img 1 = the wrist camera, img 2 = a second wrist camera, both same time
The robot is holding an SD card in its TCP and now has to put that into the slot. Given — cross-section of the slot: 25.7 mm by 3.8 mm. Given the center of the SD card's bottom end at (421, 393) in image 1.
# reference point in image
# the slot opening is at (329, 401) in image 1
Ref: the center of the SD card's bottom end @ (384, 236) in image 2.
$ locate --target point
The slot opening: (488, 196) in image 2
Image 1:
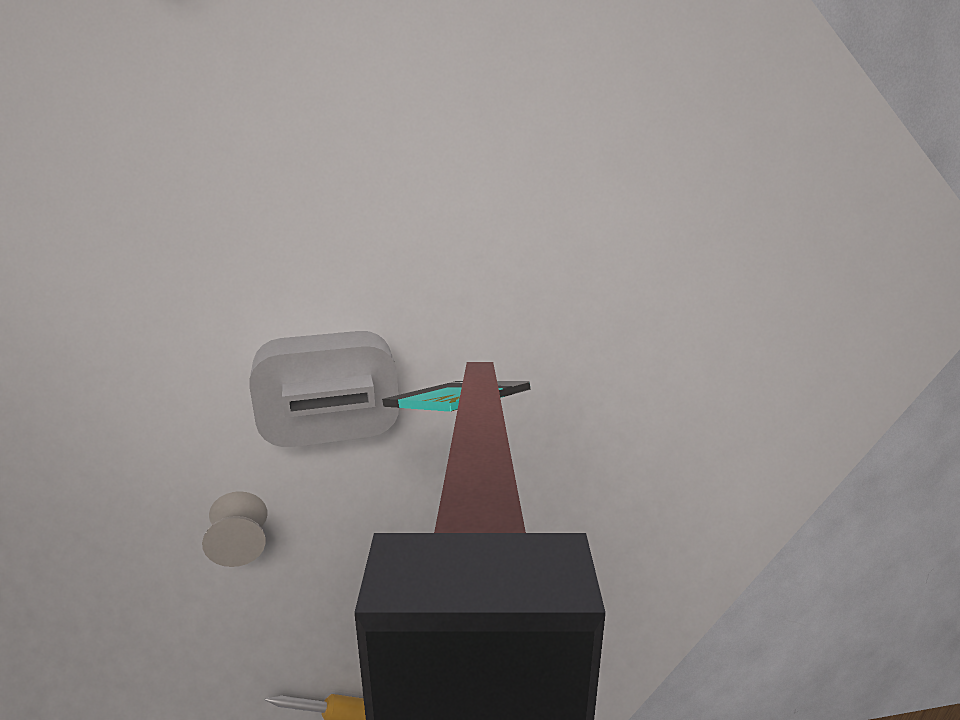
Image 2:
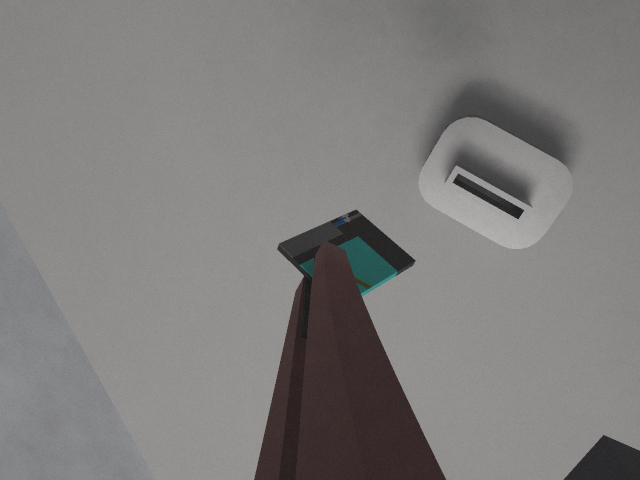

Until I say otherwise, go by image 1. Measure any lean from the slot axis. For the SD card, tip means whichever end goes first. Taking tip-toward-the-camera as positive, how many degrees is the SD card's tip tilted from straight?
-18 degrees

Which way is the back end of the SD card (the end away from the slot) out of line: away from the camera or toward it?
Toward it

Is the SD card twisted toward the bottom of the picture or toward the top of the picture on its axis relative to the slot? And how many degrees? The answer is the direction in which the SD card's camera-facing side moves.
0 deg

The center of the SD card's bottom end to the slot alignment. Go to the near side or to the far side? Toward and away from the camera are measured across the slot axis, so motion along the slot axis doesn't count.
far side

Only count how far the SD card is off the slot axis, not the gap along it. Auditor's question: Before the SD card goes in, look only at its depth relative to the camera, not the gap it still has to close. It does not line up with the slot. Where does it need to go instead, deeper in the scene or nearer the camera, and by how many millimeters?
Deeper in the scene, 15 mm

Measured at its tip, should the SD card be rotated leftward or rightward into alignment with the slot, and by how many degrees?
Rightward, 25°
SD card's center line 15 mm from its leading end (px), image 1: (451, 394)
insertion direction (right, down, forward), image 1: [-0.26, -0.38, 0.89]
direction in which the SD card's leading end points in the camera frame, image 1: [-0.59, 0.03, 0.80]
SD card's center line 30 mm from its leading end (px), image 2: (313, 273)
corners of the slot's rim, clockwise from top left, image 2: (458, 173), (524, 210), (518, 219), (452, 182)
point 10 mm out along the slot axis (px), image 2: (489, 202)
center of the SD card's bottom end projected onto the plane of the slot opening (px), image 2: (398, 207)
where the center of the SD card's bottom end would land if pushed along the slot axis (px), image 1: (400, 342)

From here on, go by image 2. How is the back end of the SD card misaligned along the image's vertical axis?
Tilted down

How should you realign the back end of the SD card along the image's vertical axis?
Tilt it up

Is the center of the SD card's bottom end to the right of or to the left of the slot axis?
left

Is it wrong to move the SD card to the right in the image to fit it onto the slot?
No
